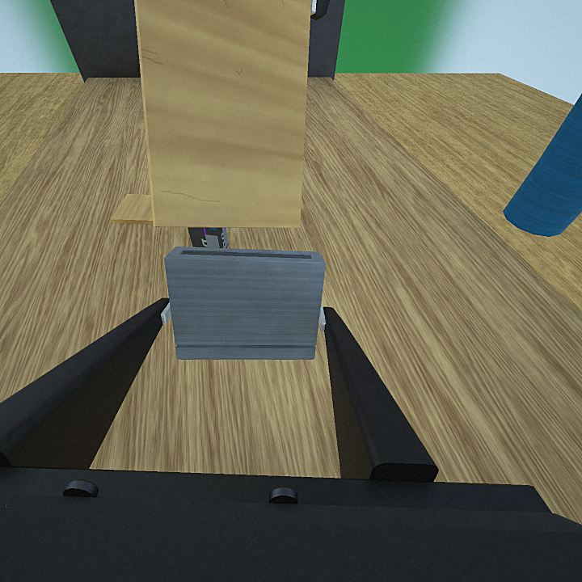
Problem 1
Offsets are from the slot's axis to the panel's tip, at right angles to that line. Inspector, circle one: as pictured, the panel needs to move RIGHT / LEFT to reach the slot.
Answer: Right

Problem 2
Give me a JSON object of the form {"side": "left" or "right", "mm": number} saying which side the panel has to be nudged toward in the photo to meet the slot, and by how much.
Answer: {"side": "right", "mm": 4.8}

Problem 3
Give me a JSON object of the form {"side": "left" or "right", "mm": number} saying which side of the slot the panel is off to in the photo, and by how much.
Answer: {"side": "left", "mm": 4.8}

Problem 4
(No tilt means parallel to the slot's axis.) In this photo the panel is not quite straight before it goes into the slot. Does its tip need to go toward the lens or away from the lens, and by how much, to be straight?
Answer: Away from the lens, 9°

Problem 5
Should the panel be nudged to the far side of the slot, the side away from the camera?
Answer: Yes
